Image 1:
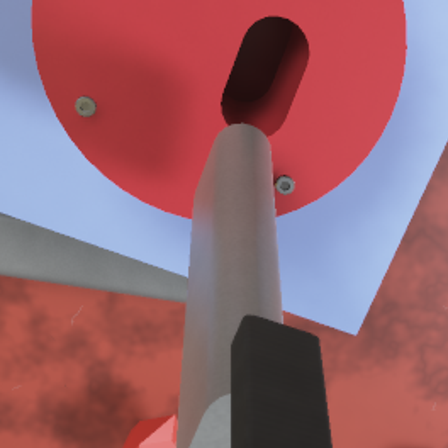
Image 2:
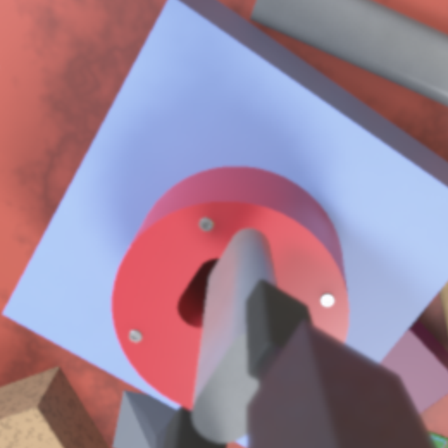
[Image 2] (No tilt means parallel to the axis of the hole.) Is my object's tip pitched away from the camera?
Yes.
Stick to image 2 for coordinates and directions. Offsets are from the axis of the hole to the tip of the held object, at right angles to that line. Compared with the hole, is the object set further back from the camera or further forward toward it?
Further forward
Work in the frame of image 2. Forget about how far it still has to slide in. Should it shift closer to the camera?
No
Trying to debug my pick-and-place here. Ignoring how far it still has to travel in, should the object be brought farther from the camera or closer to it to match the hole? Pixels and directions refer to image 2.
Farther
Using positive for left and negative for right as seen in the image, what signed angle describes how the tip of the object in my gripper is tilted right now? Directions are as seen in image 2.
2°
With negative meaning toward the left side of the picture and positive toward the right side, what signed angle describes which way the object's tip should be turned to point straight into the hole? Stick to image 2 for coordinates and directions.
+2°
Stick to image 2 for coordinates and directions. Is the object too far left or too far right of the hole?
right
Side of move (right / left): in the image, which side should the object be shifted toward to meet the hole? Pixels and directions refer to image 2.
Left
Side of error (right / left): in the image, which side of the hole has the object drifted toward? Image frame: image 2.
Right
